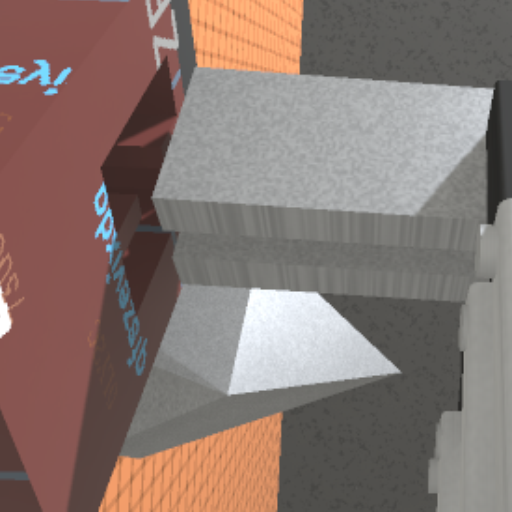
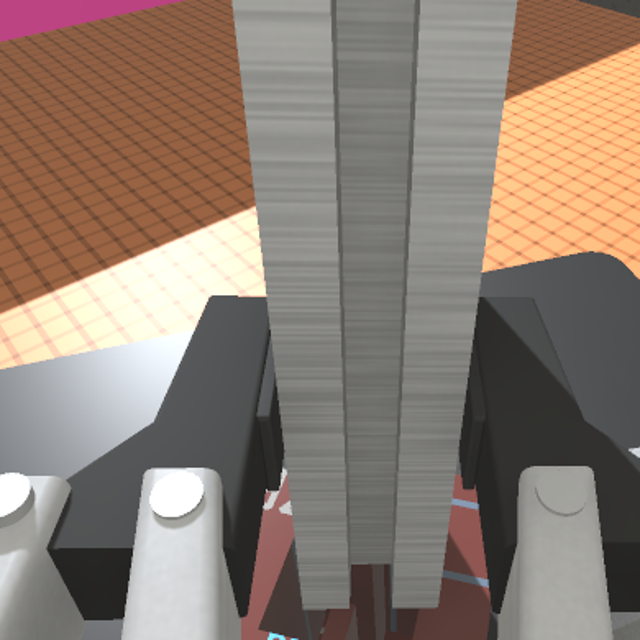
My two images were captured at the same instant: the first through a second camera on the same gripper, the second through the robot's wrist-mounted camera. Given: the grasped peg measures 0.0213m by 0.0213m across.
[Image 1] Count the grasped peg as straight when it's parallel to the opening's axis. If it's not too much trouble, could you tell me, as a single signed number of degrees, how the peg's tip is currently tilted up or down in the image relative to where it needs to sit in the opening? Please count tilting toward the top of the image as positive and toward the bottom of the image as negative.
+2°
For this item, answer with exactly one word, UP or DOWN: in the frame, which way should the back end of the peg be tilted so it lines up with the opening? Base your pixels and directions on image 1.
UP
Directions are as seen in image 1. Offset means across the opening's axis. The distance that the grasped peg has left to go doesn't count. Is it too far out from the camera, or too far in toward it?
Too far out from the camera, 4 mm.
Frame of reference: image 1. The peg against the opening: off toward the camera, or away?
away
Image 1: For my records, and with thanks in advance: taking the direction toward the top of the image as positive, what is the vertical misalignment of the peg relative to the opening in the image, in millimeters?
+1 mm
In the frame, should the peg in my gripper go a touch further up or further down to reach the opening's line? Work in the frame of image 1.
down
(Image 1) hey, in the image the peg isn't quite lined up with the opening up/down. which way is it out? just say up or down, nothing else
up
